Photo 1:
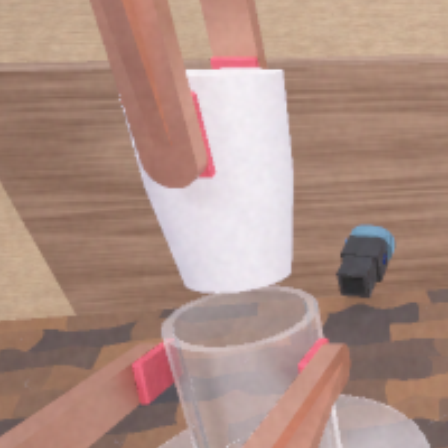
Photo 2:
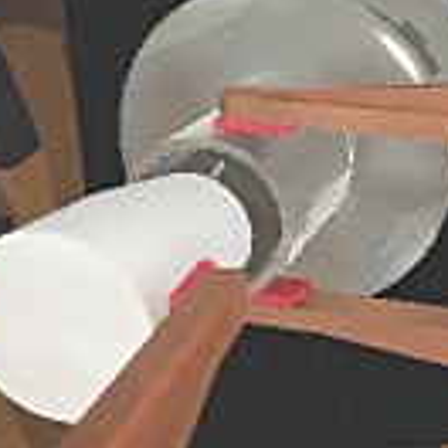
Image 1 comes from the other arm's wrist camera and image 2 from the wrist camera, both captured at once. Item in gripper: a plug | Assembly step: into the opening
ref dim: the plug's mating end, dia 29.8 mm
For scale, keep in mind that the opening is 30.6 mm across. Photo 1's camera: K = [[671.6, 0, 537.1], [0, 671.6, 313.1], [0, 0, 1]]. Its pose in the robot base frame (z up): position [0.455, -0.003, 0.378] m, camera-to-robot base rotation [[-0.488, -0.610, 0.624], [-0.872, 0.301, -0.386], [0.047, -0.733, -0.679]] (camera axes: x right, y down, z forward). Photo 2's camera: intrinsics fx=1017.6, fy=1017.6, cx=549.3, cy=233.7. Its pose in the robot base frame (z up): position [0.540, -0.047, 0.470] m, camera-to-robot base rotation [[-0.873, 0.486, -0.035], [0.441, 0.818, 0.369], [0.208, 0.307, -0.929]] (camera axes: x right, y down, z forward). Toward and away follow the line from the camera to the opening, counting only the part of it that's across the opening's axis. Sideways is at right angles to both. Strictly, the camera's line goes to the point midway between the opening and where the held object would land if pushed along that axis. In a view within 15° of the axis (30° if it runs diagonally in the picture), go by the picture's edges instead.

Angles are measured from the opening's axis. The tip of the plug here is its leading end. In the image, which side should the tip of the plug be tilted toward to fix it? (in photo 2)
Left

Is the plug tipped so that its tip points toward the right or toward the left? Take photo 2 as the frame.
Its tip points toward the right.

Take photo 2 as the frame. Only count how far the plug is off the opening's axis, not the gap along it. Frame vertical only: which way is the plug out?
Toward the top

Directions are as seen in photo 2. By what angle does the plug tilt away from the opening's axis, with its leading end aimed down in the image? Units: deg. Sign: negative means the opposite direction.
0.0
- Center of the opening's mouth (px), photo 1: x=242, y=315
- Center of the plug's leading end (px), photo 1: x=239, y=275
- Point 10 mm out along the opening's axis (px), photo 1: x=233, y=278
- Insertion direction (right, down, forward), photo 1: [0.00, 0.89, 0.45]
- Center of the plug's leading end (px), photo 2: x=194, y=230
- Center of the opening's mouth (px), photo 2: x=207, y=221
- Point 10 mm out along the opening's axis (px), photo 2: x=187, y=238
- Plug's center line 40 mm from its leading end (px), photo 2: x=72, y=318
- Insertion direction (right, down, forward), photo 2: [0.07, -0.34, 0.94]
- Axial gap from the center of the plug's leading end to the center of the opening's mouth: 12 mm
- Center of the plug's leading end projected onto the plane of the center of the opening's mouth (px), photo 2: x=217, y=210
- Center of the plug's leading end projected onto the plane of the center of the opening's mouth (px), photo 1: x=249, y=320

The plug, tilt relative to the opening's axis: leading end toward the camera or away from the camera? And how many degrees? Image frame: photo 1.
Toward, 3.9°

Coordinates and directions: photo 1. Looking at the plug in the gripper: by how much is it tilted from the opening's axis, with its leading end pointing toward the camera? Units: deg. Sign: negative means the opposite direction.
+3.9
